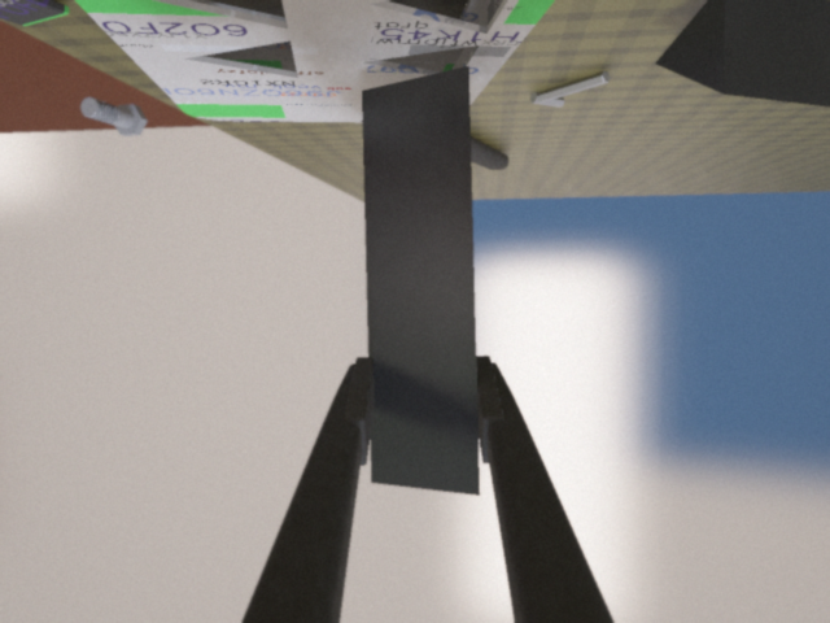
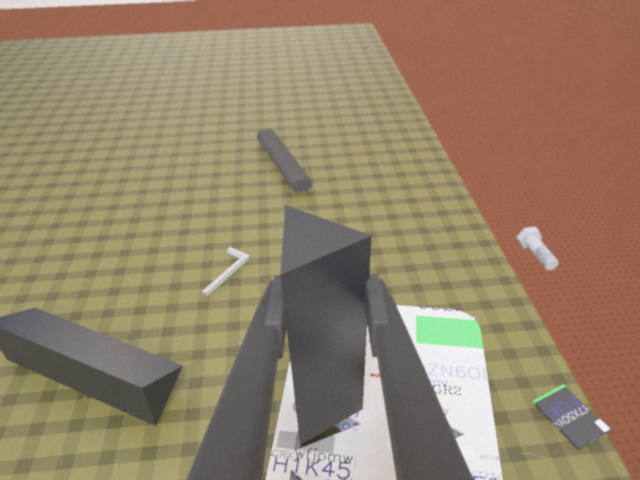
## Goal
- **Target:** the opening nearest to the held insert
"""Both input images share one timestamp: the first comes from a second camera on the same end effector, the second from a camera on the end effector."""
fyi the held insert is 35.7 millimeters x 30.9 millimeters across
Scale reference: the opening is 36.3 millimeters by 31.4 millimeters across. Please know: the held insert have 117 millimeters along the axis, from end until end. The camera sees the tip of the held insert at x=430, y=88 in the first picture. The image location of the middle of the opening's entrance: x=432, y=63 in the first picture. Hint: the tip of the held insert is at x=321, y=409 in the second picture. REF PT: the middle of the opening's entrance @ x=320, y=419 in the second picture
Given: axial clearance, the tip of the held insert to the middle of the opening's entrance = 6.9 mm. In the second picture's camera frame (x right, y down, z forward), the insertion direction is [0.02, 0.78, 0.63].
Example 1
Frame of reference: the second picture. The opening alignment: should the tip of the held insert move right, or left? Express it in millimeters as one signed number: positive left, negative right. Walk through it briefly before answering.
Tip at x=321, y=409, opening at x=320, y=419
Gap along the axis ≈ 6.9 mm
Pushed straight in, it lands at x=321, y=417
Its miss has a component of 1.5 px right
Scale that way ≈ 1.98 px/mm
Offset = 1.5 / 1.98 = 0.8 mm
Answer: +0.8
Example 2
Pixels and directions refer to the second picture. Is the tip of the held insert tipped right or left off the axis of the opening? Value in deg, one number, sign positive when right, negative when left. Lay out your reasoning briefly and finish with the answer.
Tip at x=321, y=409
50 mm back along its center line: x=318, y=350
If it were straight, that would be at x=319, y=343
The difference has a component of 1.7 px left
At about 2.29 px/mm, that's 1.7 / 2.29 = 0.7 mm
Its back end leans asin(0.7 / 50) = 1° that way, so its tip points right
Answer: +1
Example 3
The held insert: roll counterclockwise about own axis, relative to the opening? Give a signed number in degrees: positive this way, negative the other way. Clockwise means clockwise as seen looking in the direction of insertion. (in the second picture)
+7
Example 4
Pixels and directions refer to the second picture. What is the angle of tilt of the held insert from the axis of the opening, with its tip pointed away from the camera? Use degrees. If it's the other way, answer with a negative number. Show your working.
Tip at x=321, y=409
50 mm back along its center line: x=318, y=350
If it were straight, that would be at x=319, y=343
The difference has a component of 6.6 px toward the camera
At about 1.79 px/mm, that's 6.6 / 1.79 = 3.7 mm
Its back end leans asin(3.7 / 50) = 4° that way, so its tip points away from the camera
Answer: +4
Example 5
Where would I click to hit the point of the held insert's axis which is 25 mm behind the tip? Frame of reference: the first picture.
x=432, y=171
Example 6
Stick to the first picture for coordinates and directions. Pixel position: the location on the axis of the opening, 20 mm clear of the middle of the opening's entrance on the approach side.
x=433, y=132
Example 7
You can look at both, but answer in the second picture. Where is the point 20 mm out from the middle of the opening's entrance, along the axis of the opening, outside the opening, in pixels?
x=319, y=395
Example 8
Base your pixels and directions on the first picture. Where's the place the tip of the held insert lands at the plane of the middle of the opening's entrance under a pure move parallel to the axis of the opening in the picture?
x=430, y=64
